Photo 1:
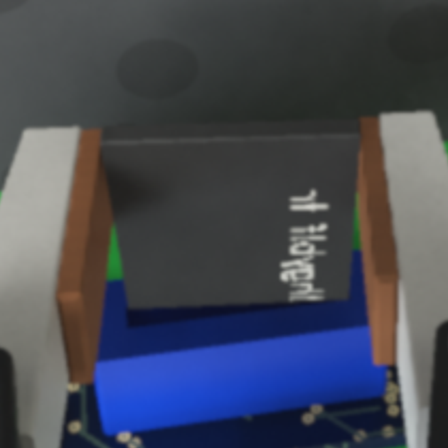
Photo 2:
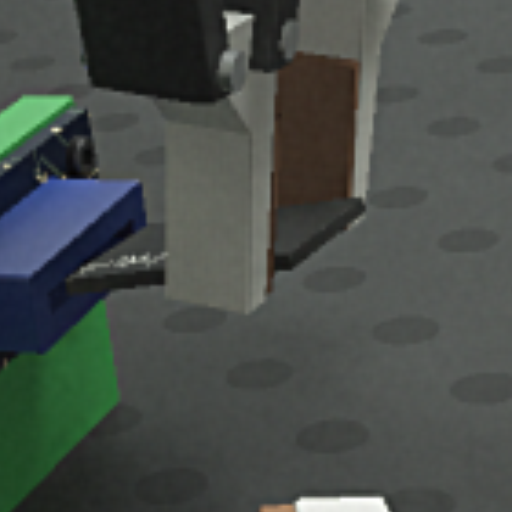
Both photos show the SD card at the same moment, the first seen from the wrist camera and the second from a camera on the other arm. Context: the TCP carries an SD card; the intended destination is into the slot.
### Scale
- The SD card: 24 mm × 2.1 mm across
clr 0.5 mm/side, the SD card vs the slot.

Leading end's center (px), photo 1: x=239, y=296
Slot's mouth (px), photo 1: x=239, y=302
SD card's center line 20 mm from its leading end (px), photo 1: x=235, y=199
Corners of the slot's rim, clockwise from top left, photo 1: x=125, y=306, x=346, y=278, x=350, y=299, x=126, y=328
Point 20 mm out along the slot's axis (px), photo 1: x=232, y=181
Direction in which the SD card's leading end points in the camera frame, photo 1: [-0.08, 0.64, 0.76]
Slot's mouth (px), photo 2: x=93, y=265
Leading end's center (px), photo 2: x=109, y=258
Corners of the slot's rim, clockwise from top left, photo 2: x=47, y=293, x=132, y=218, x=135, y=238, x=51, y=315
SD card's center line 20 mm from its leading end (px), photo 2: x=244, y=242
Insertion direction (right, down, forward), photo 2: [-0.90, -0.07, 0.44]
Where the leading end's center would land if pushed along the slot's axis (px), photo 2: x=91, y=257
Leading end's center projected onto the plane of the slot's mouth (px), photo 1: x=240, y=310

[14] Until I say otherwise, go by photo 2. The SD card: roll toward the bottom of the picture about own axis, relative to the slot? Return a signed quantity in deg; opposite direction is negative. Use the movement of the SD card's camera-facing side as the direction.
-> -6

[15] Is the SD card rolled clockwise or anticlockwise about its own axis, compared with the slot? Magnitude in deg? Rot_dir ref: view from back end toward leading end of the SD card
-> 6 deg clockwise

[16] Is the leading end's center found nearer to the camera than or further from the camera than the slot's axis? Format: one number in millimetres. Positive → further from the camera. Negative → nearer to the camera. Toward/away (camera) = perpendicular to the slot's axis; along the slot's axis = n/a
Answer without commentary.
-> 0

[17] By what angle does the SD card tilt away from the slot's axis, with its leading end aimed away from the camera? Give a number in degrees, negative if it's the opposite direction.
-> 4

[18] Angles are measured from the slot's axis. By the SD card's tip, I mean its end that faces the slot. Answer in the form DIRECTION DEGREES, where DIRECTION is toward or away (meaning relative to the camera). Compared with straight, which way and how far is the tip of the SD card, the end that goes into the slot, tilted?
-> away 4
